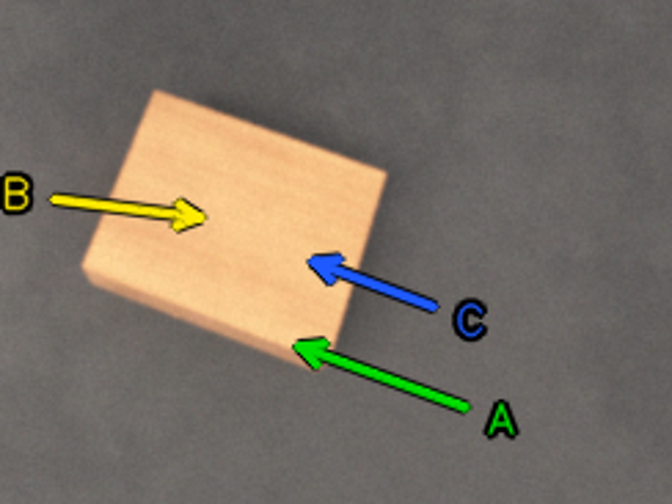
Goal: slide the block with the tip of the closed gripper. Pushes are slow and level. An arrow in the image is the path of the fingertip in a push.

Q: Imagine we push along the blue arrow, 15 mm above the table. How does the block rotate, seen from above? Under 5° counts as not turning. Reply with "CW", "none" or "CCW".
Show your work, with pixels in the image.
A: The push goes from [433, 306] to [314, 261].
In the image, it goes mostly left.
The center of mass is at [235, 229].
The push's line passes through the center of mass.
Pushing left, through the center of mass, slides it with almost no turn.
Answer: none
